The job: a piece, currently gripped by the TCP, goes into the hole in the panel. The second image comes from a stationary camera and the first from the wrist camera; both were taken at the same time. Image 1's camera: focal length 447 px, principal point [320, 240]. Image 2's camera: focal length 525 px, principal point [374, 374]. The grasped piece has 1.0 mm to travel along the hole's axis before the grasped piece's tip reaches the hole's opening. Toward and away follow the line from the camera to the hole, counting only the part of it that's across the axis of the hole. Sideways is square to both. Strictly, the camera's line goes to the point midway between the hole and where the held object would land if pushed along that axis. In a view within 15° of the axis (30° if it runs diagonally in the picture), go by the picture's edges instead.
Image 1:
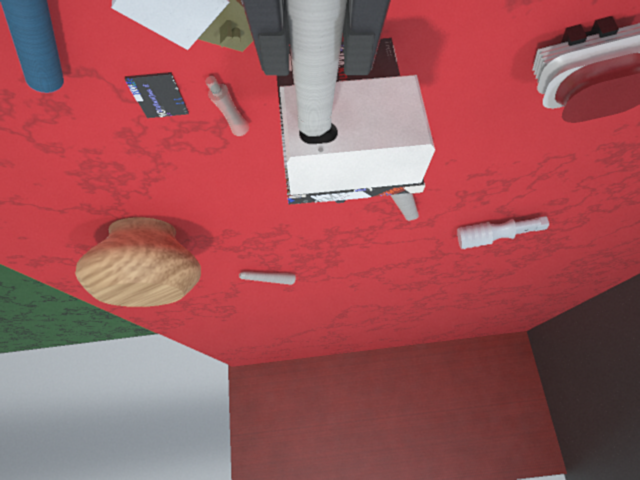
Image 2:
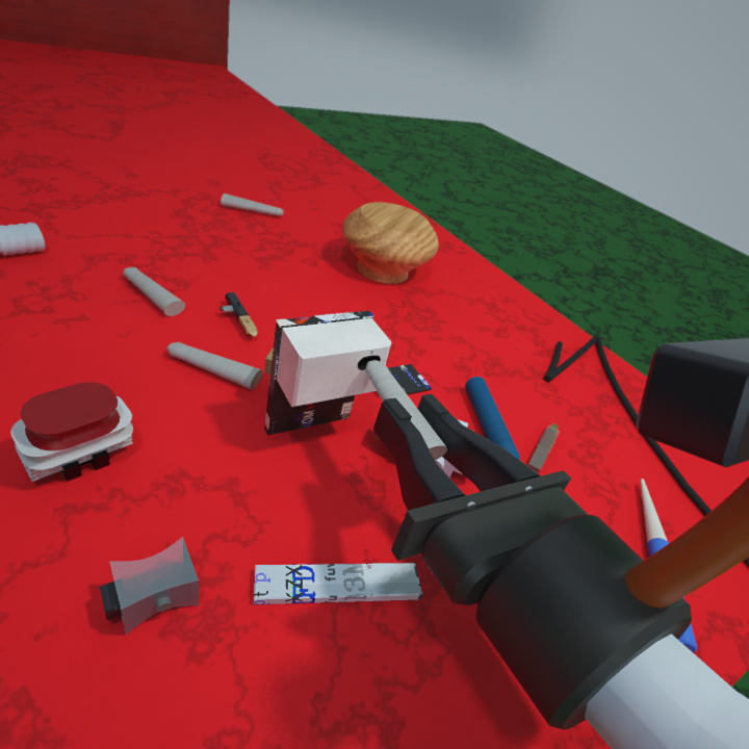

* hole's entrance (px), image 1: [318, 132]
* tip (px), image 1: [314, 131]
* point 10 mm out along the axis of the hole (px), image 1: [318, 116]
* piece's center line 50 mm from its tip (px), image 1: [316, 14]
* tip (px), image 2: [372, 363]
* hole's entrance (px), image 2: [368, 362]
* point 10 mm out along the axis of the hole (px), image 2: [377, 373]
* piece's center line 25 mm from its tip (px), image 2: [391, 393]
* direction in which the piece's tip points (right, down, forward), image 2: [-0.43, -0.67, 0.61]
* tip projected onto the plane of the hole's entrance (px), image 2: [371, 362]
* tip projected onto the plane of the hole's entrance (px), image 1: [314, 133]
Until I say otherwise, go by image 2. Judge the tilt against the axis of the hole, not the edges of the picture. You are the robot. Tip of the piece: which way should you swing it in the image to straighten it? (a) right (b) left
b
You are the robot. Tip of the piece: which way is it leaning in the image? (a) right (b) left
a
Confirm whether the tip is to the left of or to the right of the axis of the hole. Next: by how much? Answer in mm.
right, 1.2 mm
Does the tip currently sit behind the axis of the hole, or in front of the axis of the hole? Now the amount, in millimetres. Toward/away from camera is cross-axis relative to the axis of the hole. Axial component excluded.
behind, 1.0 mm
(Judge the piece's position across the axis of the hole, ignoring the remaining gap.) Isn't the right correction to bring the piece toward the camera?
Yes
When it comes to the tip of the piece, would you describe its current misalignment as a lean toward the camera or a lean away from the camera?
Toward
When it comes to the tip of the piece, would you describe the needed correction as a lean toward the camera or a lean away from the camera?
Away
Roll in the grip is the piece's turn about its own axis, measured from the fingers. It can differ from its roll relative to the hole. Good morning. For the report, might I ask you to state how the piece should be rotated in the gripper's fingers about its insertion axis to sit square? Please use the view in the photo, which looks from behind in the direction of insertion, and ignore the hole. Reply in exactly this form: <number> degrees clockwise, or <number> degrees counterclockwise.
7 degrees clockwise
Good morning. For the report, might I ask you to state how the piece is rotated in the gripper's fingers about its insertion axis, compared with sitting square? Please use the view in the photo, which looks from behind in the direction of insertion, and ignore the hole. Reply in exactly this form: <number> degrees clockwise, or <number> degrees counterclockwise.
7 degrees counterclockwise
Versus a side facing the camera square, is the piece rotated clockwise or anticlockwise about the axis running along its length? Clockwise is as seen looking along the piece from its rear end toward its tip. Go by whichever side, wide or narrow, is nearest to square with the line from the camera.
clockwise
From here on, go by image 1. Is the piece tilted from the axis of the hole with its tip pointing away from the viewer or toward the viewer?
toward
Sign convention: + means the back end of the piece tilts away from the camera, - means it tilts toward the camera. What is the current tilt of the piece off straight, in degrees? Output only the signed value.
+4
